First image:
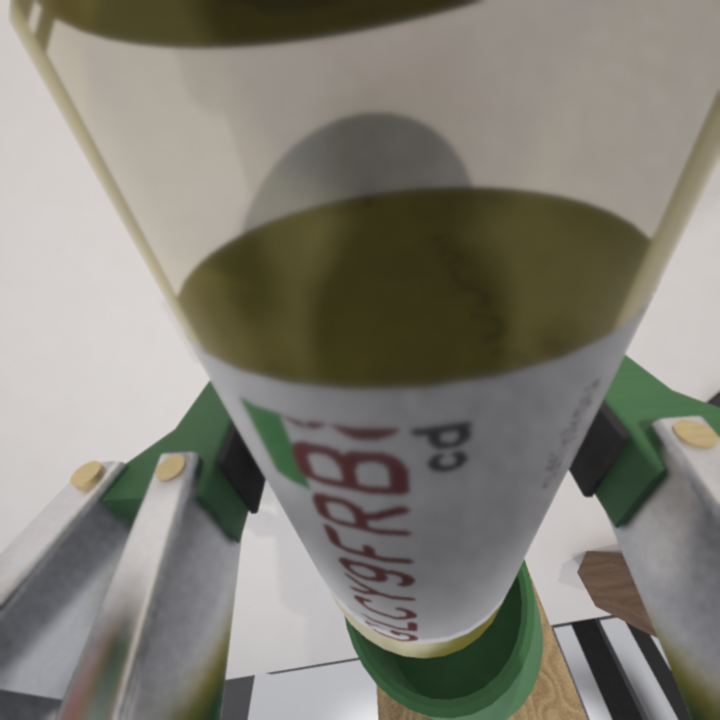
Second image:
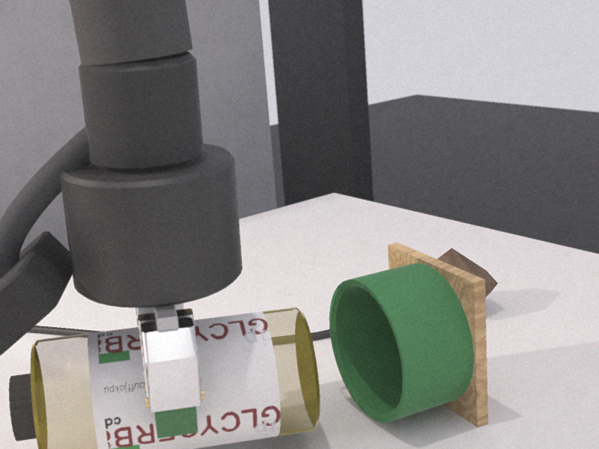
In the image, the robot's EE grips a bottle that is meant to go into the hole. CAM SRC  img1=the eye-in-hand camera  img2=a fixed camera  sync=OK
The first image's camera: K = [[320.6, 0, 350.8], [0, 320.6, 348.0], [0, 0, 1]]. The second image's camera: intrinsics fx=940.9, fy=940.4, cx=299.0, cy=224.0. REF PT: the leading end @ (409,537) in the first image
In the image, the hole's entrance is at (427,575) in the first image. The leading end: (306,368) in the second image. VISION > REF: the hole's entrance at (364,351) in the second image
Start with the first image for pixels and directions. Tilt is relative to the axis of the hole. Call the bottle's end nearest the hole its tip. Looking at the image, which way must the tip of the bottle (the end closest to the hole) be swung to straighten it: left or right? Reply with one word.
right
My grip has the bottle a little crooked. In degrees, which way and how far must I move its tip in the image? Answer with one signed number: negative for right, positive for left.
-15°
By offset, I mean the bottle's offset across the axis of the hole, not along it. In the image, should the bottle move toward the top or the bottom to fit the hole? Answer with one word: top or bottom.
bottom
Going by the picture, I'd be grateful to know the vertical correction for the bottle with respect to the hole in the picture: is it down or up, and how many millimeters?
Down, 1.7 mm
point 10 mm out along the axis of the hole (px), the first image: (420,567)
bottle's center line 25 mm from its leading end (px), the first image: (407,502)
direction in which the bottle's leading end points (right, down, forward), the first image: [0.14, 0.78, 0.61]
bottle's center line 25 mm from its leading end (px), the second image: (259,374)
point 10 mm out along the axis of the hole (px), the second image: (348,355)
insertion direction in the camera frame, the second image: [0.89, -0.19, 0.42]
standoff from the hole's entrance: 33.0 mm
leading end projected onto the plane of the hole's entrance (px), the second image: (362,352)
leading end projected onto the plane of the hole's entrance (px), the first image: (433,569)
